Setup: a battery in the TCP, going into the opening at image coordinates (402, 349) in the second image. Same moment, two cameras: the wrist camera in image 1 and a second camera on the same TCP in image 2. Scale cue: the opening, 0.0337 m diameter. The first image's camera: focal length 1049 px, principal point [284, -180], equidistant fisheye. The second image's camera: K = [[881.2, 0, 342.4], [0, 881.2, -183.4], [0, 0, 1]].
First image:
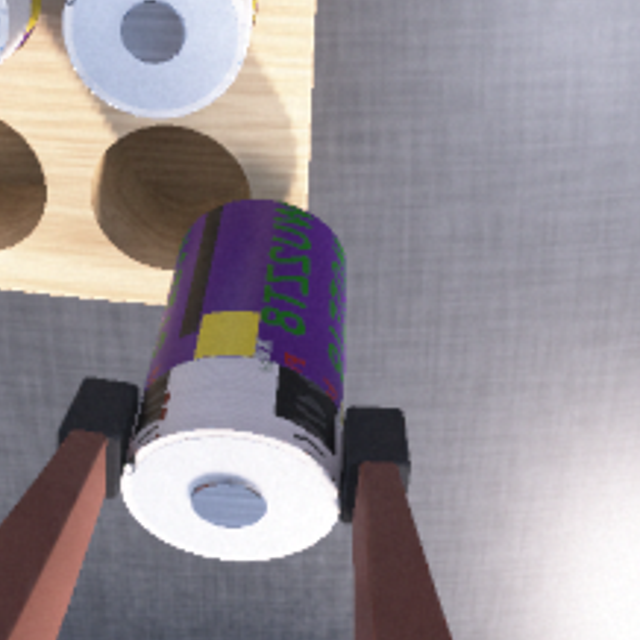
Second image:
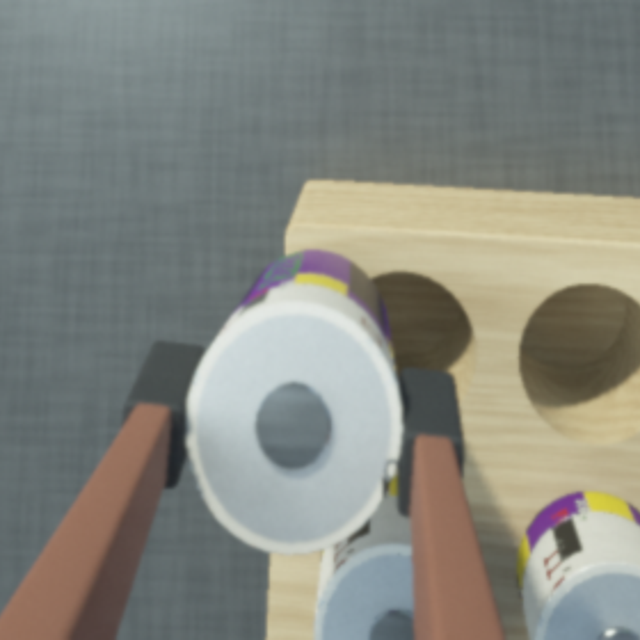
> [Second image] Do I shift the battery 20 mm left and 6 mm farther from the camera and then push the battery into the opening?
No. That move goes the wrong way. Tilt the battery's rear end 10° farther from the camera, pivoting on its tip. Shift the battery 20 mm right and 6 mm farther from the camera. Then push it straight in.
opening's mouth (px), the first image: [170, 200]
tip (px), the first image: [262, 265]
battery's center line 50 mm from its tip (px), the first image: [236, 449]
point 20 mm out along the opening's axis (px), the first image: [156, 242]
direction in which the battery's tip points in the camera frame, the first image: [0.06, -0.23, 0.97]
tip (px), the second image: [313, 332]
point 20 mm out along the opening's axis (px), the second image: [403, 391]
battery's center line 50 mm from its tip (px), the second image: [298, 402]
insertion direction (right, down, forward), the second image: [0.06, 0.16, 0.99]
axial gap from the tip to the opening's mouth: 13 mm
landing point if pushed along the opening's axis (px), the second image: [318, 309]
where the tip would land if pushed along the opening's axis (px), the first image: [265, 236]
